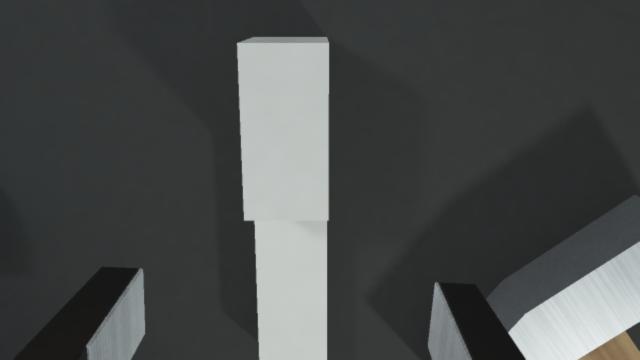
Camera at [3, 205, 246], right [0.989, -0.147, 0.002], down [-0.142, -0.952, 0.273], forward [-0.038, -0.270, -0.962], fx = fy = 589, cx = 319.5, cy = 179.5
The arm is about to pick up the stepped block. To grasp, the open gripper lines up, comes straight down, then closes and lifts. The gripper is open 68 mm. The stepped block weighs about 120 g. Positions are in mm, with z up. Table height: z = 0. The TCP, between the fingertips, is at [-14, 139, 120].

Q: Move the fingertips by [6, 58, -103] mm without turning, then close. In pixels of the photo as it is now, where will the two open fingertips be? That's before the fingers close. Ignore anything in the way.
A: [202, 34] and [382, 43]

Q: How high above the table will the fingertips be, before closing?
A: 17 mm

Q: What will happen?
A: It's held firmly, and lifts cleanly.

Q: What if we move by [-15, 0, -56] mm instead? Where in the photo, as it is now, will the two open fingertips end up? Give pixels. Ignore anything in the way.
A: [149, 227] and [356, 237]

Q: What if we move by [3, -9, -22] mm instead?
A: [185, 291] and [430, 303]

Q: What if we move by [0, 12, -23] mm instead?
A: [158, 221] and [411, 233]

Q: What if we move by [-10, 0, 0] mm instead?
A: [102, 307] and [388, 320]

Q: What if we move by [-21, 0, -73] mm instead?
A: [145, 212] and [335, 221]
